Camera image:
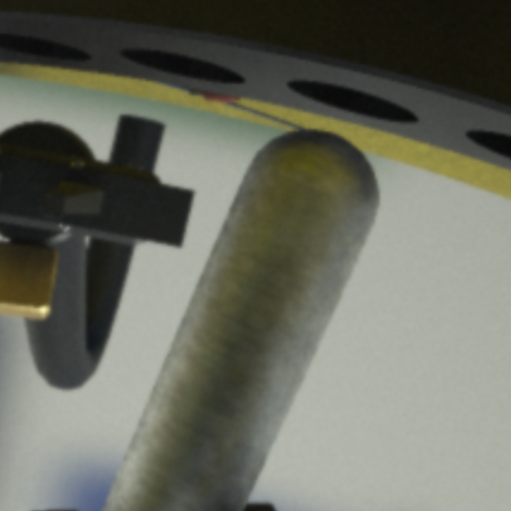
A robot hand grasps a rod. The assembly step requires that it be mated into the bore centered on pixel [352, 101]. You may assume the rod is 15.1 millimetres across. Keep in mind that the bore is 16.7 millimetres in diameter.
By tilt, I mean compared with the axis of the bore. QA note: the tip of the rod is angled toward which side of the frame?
Right
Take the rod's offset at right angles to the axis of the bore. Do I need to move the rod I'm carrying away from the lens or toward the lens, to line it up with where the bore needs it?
I need to move it away from the lens.
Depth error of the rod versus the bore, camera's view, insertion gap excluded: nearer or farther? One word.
nearer
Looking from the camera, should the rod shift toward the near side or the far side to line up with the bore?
Far side
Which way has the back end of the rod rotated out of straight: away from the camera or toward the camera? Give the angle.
Toward the camera, 5.5°
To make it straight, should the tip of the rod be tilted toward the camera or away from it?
The tip should be tilted 5.5° toward the camera.
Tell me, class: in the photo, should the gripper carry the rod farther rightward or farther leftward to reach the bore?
It should carry it farther rightward.
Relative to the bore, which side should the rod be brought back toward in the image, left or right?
Right
